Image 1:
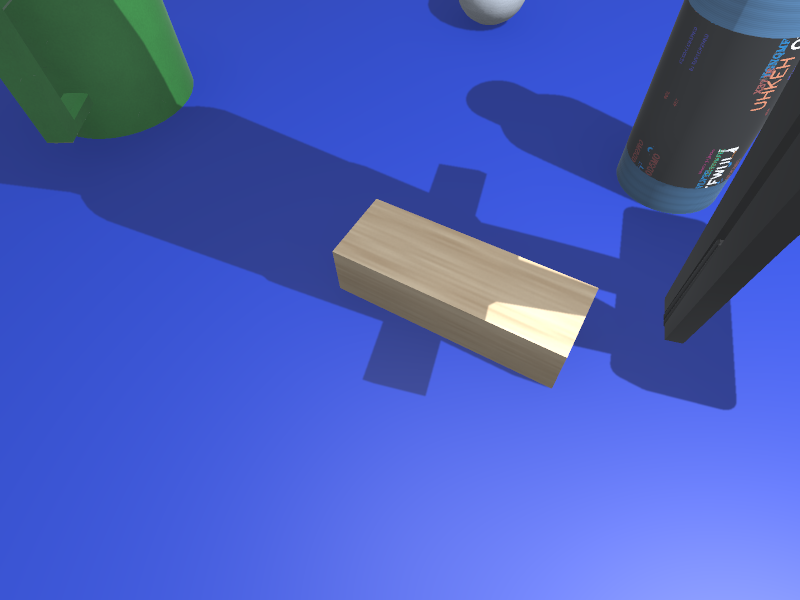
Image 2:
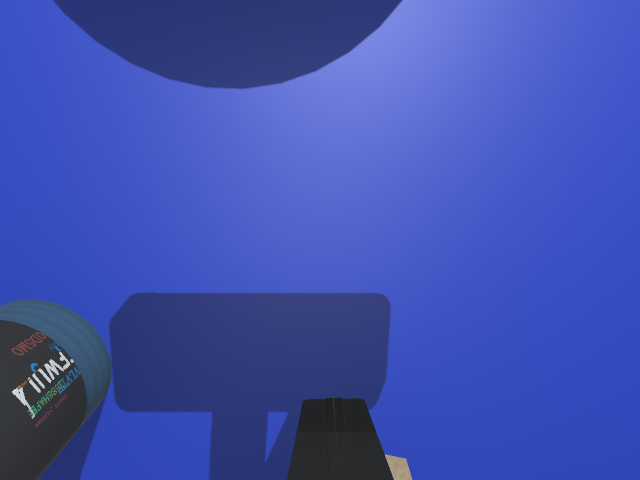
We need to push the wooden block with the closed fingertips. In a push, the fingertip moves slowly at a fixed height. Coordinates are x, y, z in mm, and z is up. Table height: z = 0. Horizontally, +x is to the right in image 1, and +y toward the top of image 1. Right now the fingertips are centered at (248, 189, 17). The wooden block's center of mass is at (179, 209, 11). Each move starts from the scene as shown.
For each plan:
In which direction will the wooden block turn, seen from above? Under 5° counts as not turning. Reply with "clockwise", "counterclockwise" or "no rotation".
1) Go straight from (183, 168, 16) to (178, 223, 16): counterclockwise
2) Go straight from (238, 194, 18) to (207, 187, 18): clockwise
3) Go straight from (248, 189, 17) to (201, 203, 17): no rotation
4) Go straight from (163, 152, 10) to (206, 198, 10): counterclockwise
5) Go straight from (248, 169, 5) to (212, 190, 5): no rotation
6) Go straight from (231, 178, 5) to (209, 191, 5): no rotation
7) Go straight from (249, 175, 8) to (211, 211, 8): counterclockwise
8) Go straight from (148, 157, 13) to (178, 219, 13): clockwise
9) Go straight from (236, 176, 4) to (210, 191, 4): no rotation
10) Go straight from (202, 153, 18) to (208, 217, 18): counterclockwise
